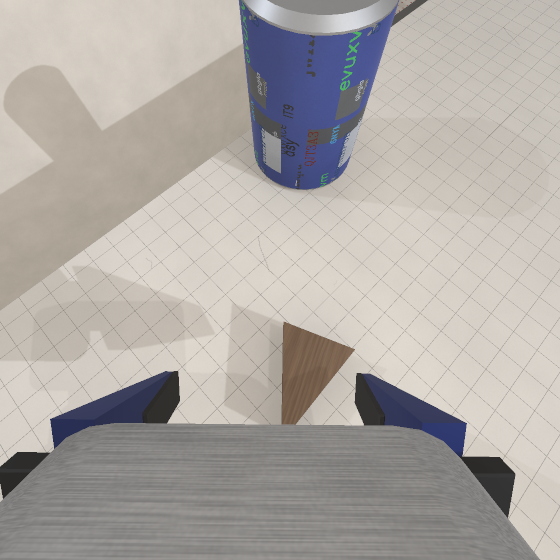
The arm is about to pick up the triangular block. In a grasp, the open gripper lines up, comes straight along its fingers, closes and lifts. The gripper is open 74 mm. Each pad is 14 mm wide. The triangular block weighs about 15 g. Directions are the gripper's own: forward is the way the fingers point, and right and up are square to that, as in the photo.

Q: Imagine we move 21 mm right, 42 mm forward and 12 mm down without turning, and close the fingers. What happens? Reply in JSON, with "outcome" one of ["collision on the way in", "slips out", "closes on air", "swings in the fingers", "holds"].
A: {"outcome": "holds"}

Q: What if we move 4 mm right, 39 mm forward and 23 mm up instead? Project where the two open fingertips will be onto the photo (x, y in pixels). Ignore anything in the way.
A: (209, 308) and (346, 310)

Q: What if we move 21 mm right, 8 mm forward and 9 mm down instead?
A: (232, 395) and (394, 397)

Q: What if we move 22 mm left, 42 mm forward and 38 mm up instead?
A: (161, 279) and (298, 280)

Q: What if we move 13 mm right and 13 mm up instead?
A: (209, 358) and (387, 360)

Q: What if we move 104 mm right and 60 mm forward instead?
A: (379, 336) and (498, 337)

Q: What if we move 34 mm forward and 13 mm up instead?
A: (200, 329) and (340, 331)

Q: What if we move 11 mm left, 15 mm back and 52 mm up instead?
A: (125, 266) and (343, 269)

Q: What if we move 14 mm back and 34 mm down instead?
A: (172, 483) and (359, 485)
